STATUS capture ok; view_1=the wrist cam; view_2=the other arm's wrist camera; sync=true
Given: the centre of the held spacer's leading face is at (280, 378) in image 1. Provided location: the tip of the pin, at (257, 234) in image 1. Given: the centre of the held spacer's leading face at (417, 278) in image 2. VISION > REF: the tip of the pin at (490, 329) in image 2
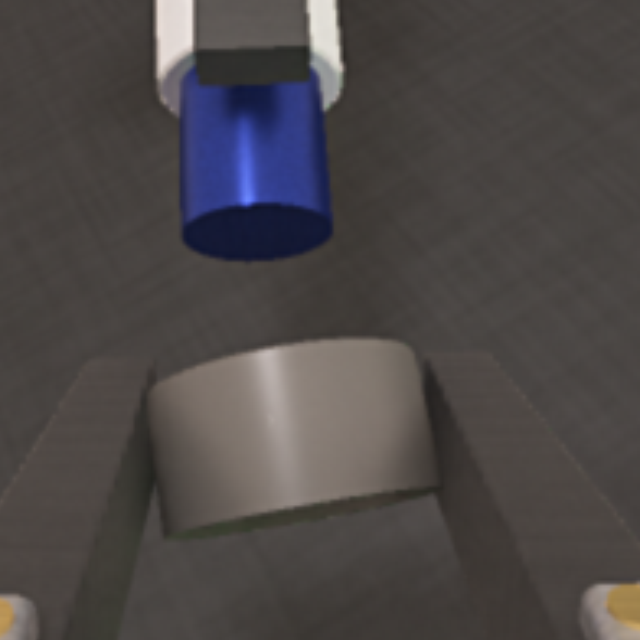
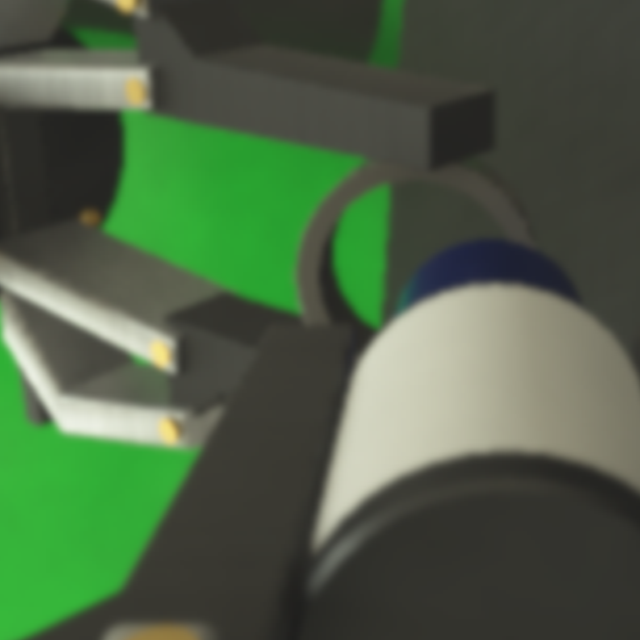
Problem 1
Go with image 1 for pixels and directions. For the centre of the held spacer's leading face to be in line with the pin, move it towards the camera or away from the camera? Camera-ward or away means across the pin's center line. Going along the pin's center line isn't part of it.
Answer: away
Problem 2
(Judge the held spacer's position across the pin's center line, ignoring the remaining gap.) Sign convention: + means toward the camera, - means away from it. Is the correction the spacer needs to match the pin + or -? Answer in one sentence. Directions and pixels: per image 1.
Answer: The correction is -.
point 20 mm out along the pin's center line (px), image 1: (263, 364)
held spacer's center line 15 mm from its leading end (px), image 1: (301, 495)
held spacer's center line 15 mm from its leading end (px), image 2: (423, 257)
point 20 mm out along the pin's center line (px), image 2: (487, 274)
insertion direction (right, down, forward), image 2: [-0.01, 0.28, -0.96]
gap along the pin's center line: 24 mm
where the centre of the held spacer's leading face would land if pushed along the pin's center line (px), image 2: (408, 345)
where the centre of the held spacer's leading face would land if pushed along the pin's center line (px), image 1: (270, 206)
